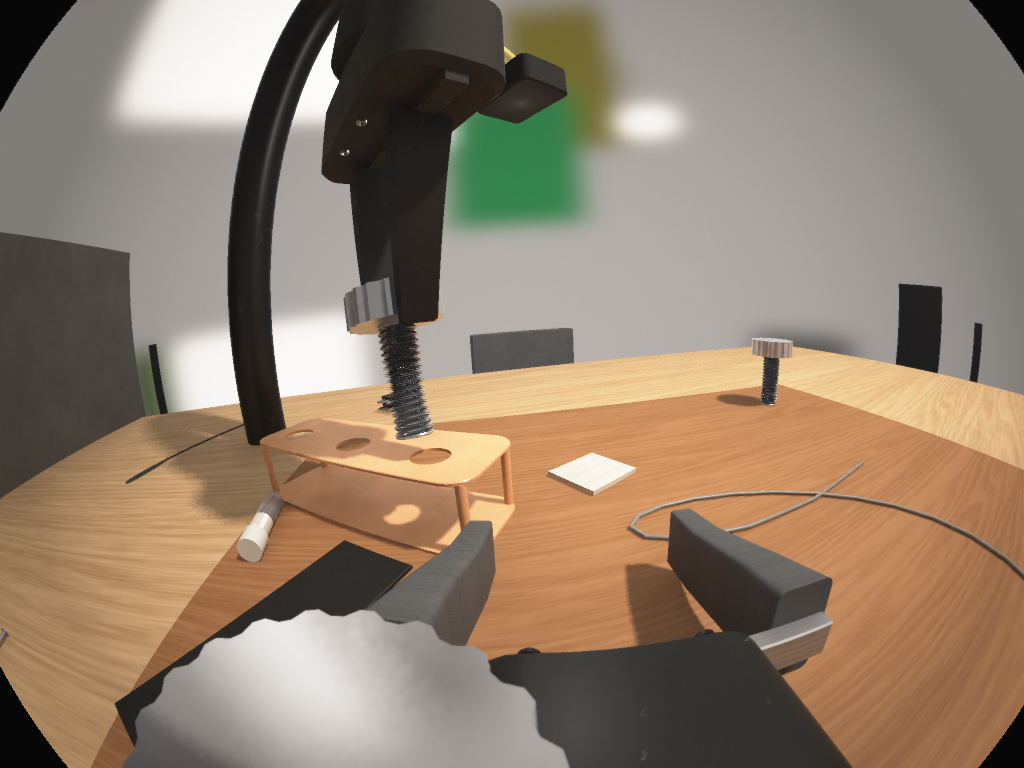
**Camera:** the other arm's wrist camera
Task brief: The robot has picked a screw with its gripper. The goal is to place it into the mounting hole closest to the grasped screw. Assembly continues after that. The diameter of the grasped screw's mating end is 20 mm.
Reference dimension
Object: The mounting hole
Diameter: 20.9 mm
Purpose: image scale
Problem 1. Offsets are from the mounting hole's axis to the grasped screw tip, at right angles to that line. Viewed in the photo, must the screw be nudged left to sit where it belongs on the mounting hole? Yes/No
No

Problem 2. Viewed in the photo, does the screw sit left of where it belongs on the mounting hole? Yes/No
Yes

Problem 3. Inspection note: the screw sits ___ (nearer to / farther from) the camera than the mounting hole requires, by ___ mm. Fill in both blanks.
Farther from, 2.8 mm

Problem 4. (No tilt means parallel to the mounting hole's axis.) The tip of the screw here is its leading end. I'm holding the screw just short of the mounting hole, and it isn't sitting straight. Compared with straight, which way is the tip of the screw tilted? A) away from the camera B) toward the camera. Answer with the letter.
B

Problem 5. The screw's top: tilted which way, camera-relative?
Away from the camera.

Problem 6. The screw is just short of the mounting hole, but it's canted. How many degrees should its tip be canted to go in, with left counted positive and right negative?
+4°

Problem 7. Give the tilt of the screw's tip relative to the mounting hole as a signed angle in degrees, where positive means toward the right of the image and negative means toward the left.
+4°

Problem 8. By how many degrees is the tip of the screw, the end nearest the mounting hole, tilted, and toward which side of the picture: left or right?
4° to the right
